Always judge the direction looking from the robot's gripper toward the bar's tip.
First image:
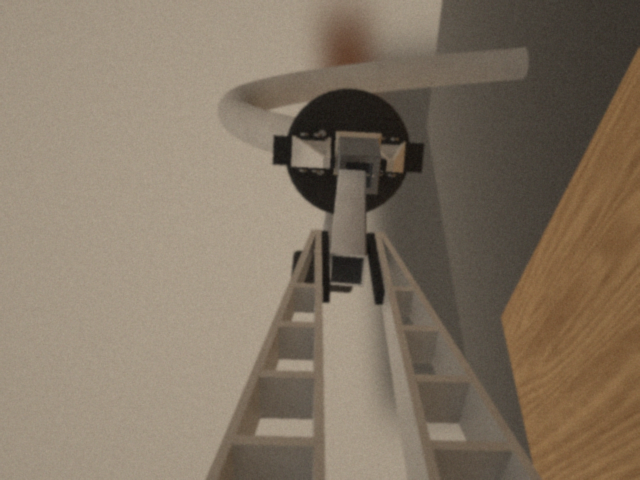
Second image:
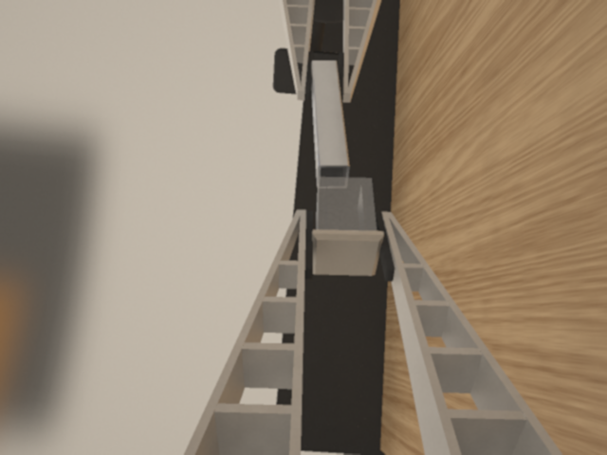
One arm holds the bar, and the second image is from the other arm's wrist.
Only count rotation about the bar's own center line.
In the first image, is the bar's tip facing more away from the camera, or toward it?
away
